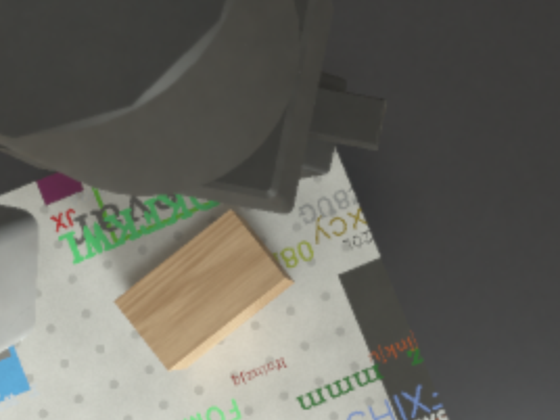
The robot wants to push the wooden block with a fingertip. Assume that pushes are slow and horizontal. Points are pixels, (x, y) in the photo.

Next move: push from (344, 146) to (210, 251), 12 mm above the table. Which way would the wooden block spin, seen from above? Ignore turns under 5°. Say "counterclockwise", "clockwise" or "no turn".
counterclockwise

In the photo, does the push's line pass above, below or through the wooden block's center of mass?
Above it

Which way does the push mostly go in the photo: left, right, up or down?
left
